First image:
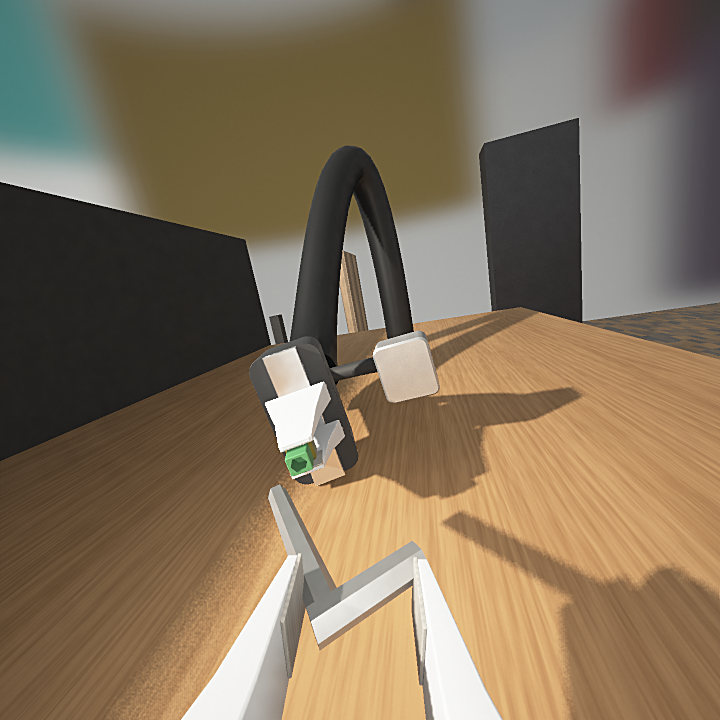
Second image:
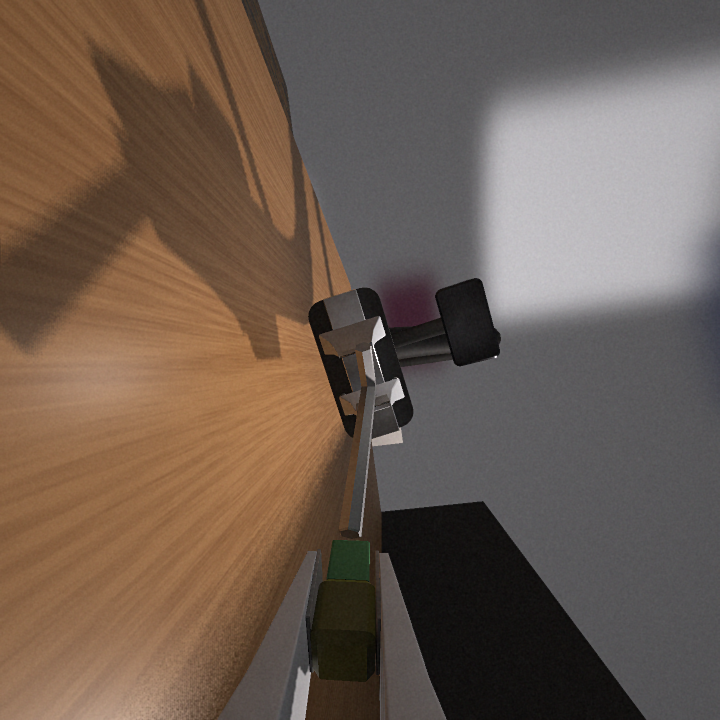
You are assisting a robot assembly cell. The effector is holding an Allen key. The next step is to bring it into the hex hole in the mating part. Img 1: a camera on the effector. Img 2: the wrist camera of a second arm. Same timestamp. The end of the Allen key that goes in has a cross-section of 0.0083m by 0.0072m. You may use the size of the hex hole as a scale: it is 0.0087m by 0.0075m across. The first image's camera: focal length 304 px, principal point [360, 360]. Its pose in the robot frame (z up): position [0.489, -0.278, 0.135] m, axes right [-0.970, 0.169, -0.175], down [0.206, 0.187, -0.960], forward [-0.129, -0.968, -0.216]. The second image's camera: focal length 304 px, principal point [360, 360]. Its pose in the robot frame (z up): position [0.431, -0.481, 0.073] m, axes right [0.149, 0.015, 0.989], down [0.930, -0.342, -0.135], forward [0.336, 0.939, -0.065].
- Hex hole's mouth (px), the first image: [298, 464]
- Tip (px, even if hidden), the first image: [277, 493]
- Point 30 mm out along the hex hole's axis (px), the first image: [293, 502]
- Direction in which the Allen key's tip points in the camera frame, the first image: [-0.41, 0.02, 0.91]
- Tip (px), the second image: [349, 534]
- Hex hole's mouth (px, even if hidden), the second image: [351, 555]
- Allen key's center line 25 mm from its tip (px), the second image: [358, 468]
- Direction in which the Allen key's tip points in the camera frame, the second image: [-0.11, 0.61, -0.79]
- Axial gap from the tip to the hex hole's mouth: 15.5 mm
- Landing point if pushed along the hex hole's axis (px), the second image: [345, 580]
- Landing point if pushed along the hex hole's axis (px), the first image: [281, 474]
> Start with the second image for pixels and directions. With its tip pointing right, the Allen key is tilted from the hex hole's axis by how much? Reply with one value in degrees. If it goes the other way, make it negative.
-2
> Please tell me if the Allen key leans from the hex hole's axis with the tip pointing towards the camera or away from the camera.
Away
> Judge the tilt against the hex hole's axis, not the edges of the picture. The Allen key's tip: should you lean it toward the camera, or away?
toward
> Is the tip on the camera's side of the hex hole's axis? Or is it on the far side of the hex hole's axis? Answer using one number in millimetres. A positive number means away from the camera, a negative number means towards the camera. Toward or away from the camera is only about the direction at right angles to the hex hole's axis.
9.7
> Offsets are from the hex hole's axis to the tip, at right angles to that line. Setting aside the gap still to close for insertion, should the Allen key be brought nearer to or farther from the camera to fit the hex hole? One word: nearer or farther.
nearer
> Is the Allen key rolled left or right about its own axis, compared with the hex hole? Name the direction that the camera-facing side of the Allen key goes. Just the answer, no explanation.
Left
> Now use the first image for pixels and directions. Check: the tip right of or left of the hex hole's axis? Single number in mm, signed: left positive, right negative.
7.3
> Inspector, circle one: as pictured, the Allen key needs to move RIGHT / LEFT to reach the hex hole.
Right
